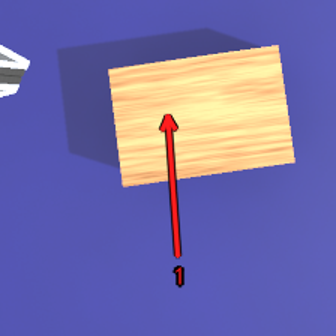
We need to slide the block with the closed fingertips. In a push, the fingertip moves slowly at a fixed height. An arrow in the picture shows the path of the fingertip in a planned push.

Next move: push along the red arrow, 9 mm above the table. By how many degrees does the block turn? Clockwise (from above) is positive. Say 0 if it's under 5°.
41
